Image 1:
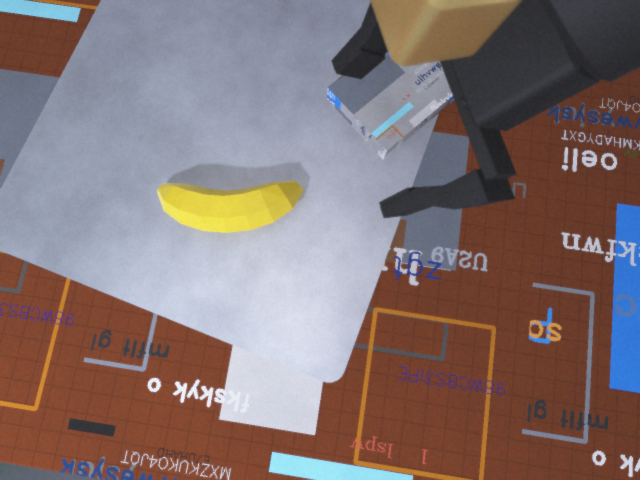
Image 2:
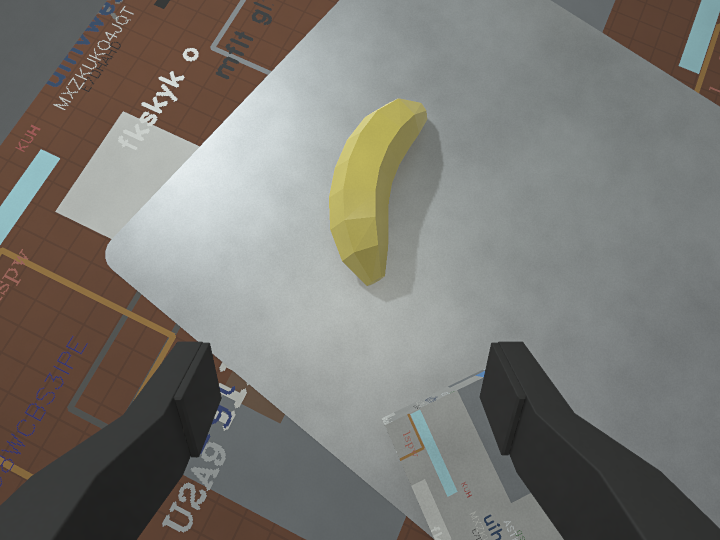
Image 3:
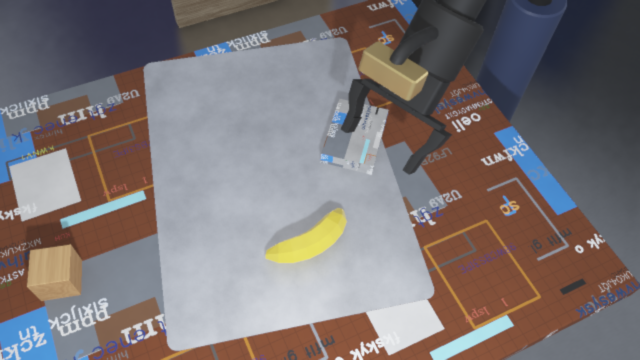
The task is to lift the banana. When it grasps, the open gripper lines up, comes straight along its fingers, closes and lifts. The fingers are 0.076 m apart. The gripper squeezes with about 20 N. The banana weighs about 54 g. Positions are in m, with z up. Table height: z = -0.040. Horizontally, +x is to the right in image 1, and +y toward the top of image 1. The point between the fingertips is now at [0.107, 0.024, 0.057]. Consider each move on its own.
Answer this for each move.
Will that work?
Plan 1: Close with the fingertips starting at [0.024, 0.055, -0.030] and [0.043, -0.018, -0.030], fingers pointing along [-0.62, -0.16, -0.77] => Yes
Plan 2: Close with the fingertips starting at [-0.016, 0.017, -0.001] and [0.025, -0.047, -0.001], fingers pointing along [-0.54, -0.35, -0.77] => No
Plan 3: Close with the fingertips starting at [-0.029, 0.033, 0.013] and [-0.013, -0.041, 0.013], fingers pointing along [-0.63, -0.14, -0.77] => No
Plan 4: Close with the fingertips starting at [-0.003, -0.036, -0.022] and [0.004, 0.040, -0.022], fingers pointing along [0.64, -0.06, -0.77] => Yes
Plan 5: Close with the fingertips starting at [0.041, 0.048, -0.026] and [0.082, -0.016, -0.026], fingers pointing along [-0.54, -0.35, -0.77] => No
